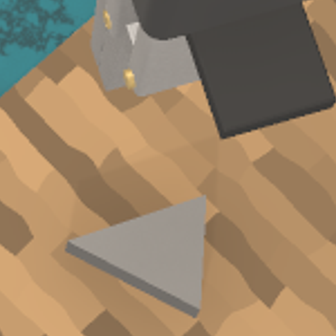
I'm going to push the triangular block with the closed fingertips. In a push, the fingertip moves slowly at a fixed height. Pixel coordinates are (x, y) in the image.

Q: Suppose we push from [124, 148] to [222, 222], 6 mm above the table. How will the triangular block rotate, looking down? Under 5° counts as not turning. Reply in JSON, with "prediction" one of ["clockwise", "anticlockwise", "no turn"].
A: {"prediction": "clockwise"}
